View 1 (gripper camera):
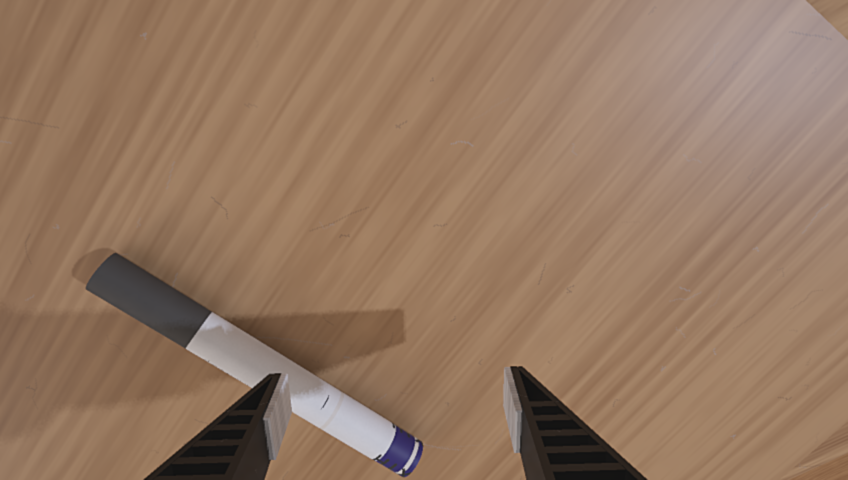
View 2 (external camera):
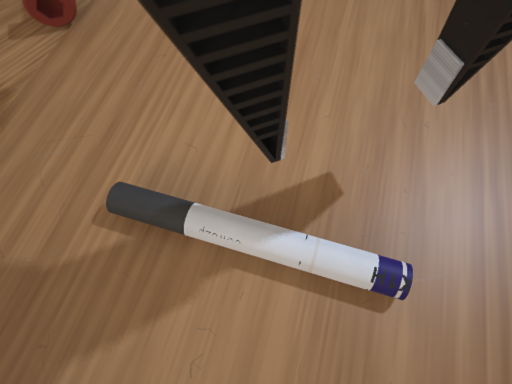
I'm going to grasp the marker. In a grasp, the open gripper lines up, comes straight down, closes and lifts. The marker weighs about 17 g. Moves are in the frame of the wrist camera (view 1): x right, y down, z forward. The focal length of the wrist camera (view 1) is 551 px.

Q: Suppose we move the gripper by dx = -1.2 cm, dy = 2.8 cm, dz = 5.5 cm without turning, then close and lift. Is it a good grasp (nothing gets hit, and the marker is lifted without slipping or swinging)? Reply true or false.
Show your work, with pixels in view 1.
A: Open fingertips: (293, 423) and (454, 418)
Their height above the table: 0.5 cm
Way in: clear.
The fingers overlap it by 1.1 cm from their tips.
Width at the pads: 4.4 cm
Once gripped, the pads press on it head-on.
Weight: about 17 g
Center of mass: (266, 370), 4.3 cm horizontally from the middle of where it's gripped
The pads can hold that.
Answer: true

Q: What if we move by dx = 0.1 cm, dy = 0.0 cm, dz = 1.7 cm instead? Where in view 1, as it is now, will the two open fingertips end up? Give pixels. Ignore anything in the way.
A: (303, 378) and (497, 372)
